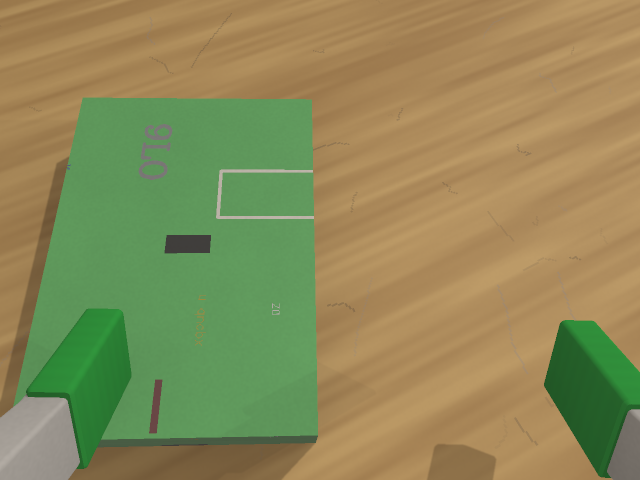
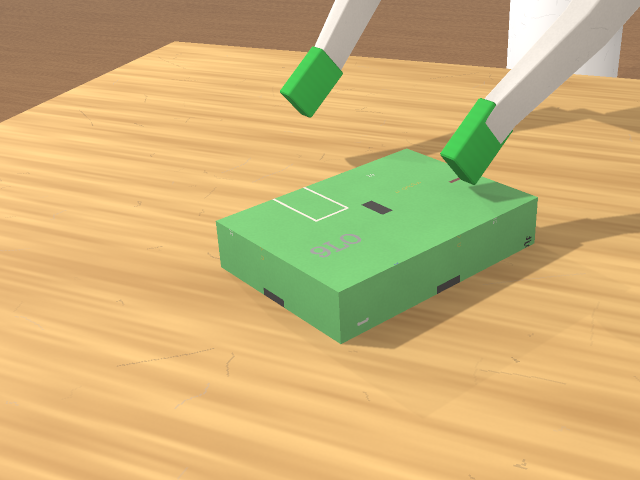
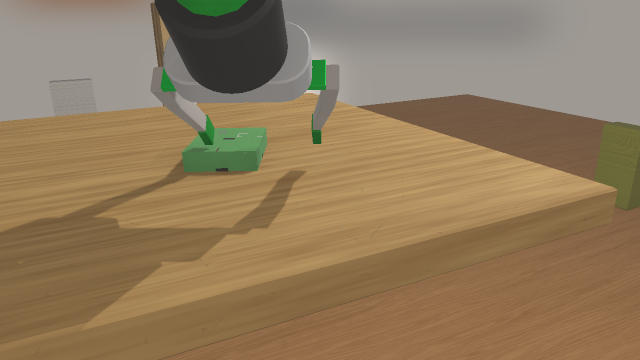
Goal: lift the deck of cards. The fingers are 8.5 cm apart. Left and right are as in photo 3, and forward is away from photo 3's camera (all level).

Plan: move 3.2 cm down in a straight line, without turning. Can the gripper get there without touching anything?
No
